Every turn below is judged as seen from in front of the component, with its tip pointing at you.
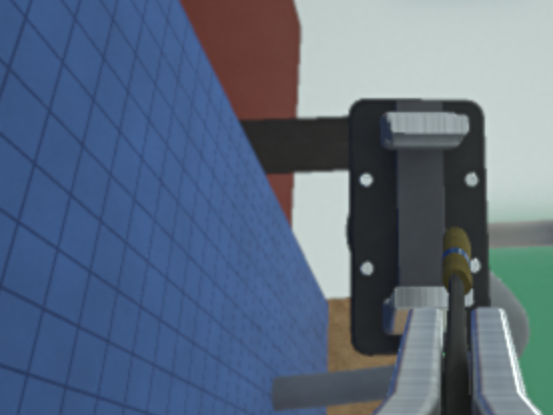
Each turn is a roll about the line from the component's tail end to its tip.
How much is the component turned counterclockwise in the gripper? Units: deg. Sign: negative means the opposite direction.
-19
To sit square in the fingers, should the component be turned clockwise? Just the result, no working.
No
